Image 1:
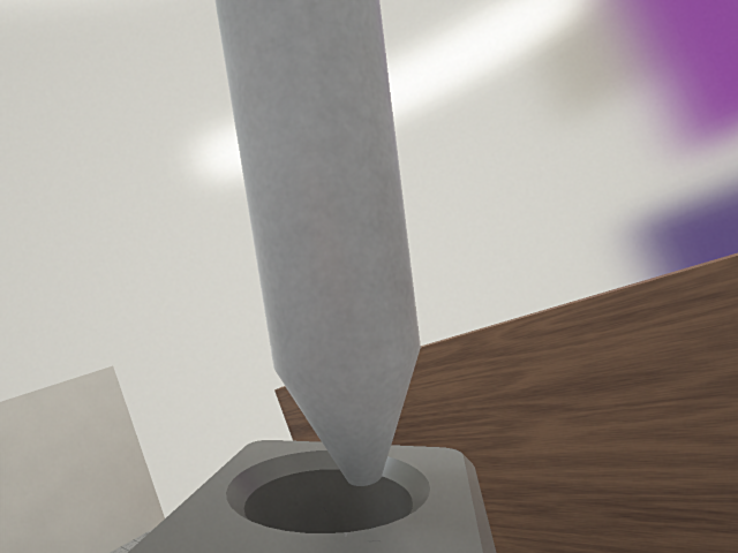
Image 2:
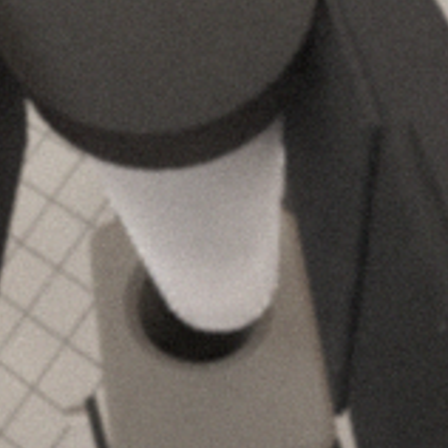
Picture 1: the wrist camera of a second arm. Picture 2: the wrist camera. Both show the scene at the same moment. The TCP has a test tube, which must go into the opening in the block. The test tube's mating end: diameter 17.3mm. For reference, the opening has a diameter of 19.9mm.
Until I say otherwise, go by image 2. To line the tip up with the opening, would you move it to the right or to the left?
Left
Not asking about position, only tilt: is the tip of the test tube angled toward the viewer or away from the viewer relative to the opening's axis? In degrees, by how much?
Away, 10°
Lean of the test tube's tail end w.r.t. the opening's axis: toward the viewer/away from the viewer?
Toward
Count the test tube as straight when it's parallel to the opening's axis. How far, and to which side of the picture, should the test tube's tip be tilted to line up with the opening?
4° to the left
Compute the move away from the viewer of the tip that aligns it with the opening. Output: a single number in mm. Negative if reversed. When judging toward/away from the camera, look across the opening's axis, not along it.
-2
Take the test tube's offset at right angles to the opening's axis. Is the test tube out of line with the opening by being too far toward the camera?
No
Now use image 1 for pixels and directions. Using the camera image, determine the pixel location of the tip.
(364, 476)
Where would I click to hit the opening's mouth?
(329, 483)
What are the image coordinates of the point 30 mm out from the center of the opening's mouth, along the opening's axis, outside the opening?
(332, 234)
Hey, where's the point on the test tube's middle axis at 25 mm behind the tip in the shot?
(336, 274)
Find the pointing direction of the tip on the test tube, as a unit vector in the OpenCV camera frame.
[0.13, 0.98, 0.13]
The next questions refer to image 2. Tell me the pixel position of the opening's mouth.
(198, 302)
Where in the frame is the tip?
(222, 291)
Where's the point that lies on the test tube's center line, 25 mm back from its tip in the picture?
(215, 262)
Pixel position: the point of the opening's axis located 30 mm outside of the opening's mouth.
(207, 233)
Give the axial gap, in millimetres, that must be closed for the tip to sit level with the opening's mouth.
1 mm
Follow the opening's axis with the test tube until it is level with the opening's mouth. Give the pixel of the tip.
(222, 292)
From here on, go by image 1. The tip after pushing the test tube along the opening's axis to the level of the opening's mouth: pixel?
(364, 481)
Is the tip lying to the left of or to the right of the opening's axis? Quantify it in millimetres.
Right, 4 mm
